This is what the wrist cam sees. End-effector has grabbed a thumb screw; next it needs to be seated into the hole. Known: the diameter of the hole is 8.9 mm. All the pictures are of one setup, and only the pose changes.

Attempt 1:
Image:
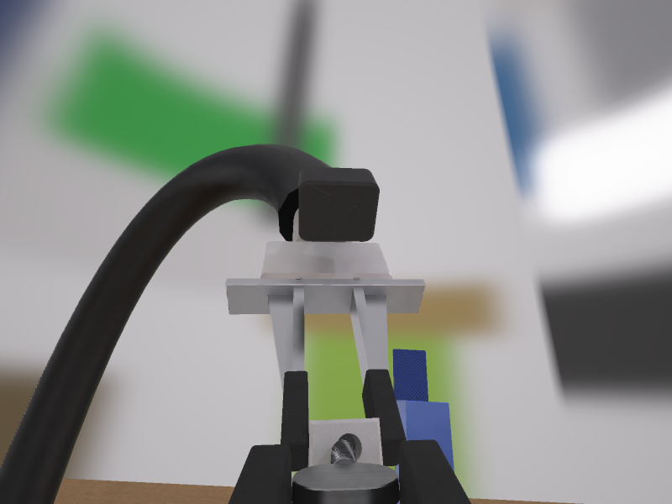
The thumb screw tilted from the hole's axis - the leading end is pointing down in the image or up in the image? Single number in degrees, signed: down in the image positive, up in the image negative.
-10.2
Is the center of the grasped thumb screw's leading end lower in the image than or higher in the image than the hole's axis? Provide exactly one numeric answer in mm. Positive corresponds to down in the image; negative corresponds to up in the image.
+1.1
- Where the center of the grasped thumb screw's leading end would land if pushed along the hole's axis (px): [342, 451]

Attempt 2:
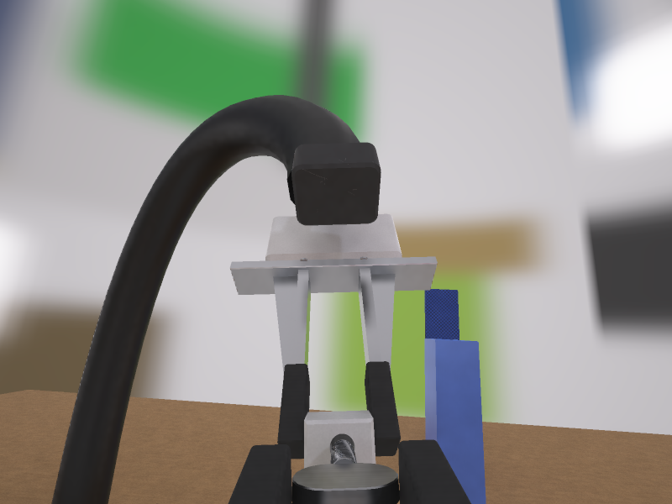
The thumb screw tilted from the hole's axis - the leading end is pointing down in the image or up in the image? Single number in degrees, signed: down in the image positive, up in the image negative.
0.0
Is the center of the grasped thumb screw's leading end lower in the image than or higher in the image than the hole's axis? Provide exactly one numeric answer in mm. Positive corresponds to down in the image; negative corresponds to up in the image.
0.0
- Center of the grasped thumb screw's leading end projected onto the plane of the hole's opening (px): [342, 447]
